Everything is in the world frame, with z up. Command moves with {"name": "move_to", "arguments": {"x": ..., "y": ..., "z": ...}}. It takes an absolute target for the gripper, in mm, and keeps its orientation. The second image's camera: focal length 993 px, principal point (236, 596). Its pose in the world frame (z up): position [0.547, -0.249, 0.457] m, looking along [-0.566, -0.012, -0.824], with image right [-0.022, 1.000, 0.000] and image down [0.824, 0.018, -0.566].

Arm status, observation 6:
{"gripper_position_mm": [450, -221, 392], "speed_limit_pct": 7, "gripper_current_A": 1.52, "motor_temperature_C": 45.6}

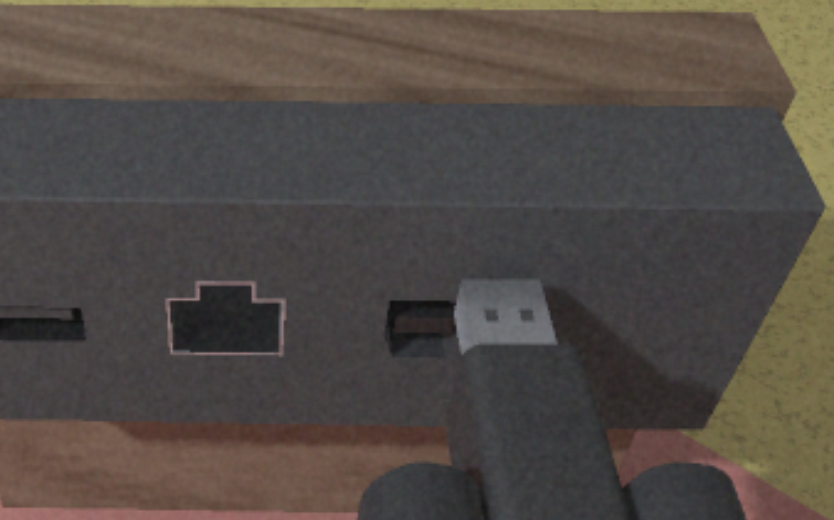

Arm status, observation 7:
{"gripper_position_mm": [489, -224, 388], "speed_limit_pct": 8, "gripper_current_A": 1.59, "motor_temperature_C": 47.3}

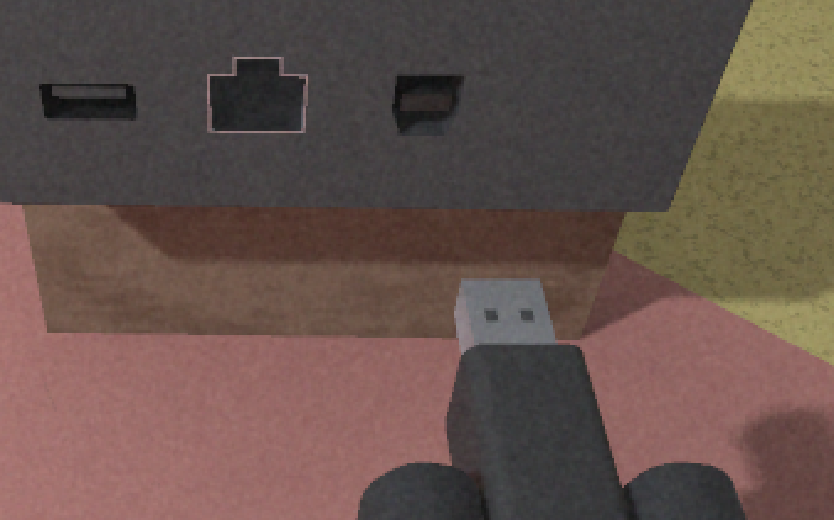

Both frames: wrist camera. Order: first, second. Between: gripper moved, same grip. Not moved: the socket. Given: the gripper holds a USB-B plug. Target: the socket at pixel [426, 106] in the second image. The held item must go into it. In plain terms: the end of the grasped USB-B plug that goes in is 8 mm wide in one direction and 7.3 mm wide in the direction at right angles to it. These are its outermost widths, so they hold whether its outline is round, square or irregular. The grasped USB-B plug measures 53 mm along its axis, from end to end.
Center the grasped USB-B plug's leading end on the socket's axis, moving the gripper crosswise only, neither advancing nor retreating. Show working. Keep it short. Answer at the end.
Now at [489, -224, 388]
Move by [0, -3, -1]
x: 489 + 0 = 489
y: -224 - 3 = -227
z: 388 - 1 = 387
Final answer: {"name": "move_to", "arguments": {"x": 489, "y": -227, "z": 387}}
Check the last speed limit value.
8%
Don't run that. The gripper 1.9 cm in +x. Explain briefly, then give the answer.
Now at [489, -224, 388]
Move by [19, 0, 0]
x: 489 + 19 = 508
y: -224 + 0 = -224
z: 388 + 0 = 388
Final answer: {"name": "move_to", "arguments": {"x": 508, "y": -224, "z": 388}}
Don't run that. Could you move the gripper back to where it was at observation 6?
{"name": "move_to", "arguments": {"x": 450, "y": -221, "z": 392}}
